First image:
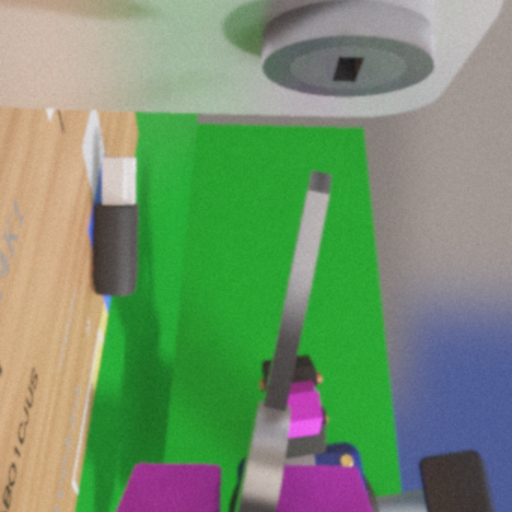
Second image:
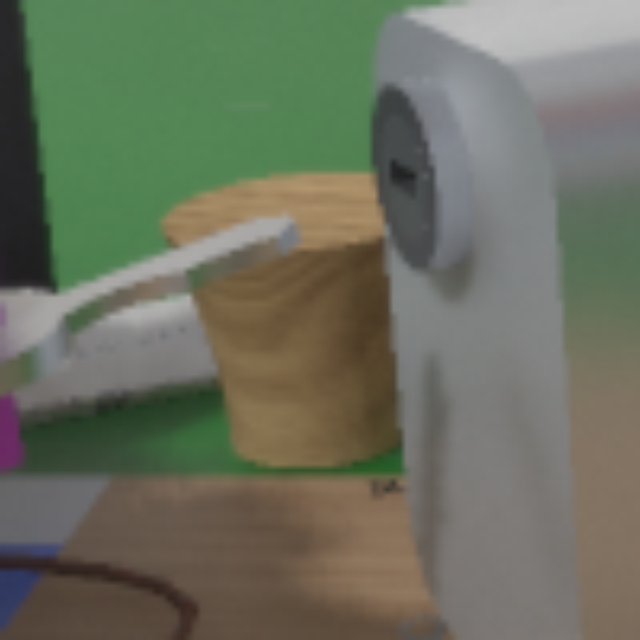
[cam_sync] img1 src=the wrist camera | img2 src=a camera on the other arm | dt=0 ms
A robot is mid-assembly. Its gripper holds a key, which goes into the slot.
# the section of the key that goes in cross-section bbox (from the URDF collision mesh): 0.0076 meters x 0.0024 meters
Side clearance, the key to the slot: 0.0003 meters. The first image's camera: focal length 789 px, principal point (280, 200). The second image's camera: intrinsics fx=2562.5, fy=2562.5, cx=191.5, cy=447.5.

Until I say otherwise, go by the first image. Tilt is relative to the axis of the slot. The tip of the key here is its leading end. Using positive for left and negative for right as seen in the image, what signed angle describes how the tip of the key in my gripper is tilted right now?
-11°
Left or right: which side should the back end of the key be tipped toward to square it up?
Right
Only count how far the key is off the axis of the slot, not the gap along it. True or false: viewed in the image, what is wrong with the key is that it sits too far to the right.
False
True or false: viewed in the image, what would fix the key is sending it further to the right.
True
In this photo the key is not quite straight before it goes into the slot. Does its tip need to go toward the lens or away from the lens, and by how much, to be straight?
Toward the lens, 2°
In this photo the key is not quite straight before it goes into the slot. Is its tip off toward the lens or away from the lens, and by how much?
Away from the lens, 2°
